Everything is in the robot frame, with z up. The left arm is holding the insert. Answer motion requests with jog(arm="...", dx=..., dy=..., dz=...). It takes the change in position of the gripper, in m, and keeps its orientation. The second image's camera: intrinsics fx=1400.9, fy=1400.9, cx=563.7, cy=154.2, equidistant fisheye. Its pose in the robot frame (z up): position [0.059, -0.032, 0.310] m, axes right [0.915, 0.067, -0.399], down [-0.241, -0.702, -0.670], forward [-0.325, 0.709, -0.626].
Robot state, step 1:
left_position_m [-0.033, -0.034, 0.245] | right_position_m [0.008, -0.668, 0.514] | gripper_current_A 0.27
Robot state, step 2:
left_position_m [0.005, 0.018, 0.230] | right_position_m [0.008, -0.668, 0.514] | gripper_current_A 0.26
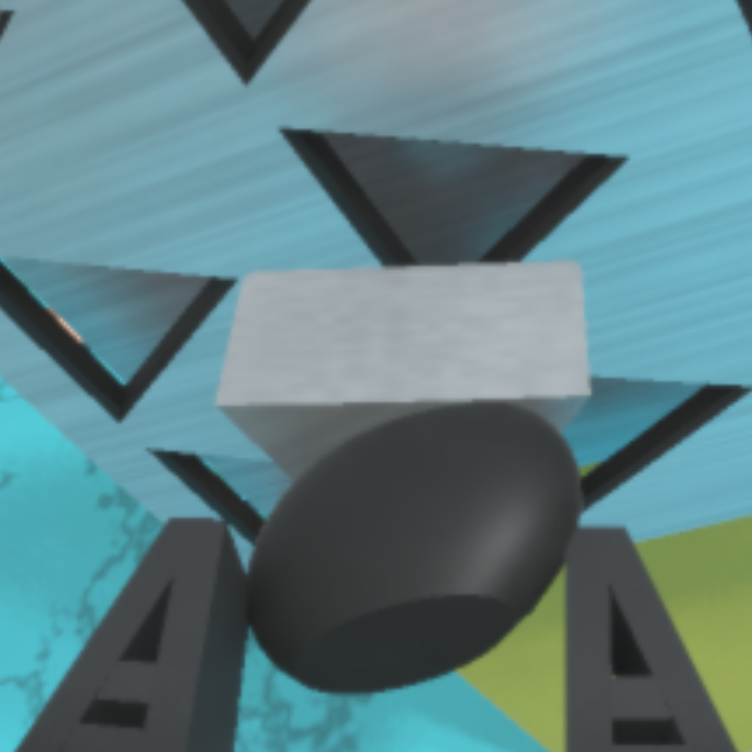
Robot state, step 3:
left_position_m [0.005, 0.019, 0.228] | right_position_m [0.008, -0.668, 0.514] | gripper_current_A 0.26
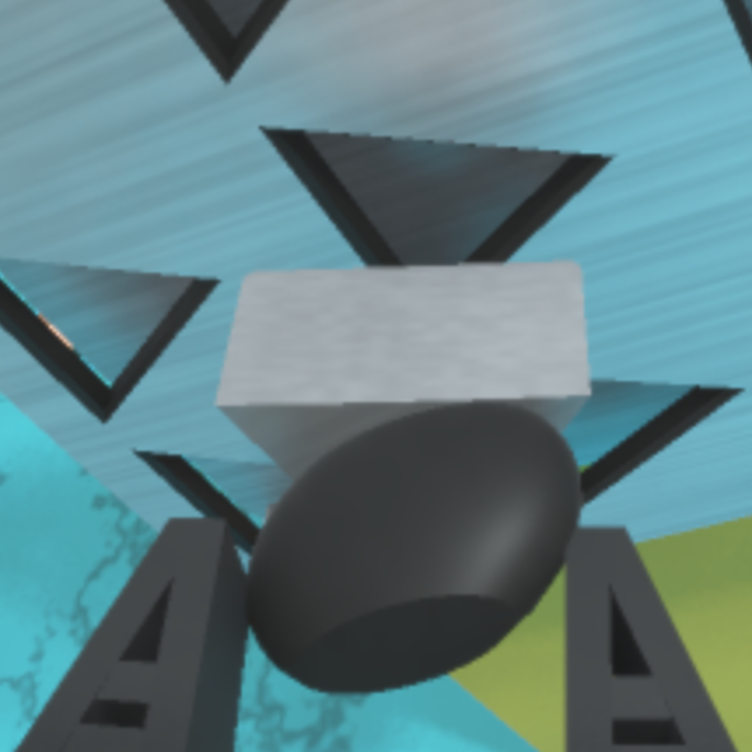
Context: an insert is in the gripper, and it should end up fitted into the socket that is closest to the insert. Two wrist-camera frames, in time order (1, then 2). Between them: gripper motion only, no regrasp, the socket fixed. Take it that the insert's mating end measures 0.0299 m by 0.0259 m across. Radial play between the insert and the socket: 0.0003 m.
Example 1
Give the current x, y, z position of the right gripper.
[0.008, -0.668, 0.514]

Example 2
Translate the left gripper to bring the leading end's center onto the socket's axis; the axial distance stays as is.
jog(arm="left", dx=0.000, dy=0.000, dz=0.000)
